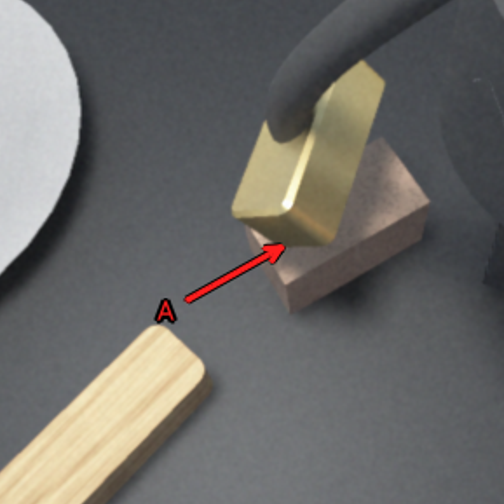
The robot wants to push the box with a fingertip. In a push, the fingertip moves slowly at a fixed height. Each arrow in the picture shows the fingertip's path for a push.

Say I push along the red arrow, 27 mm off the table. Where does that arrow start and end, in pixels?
From [187, 299] to [280, 247]

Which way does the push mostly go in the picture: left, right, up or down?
right

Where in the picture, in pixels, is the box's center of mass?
[336, 226]

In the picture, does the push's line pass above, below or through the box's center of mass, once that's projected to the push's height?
Through it

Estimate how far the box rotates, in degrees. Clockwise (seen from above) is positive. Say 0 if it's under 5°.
0
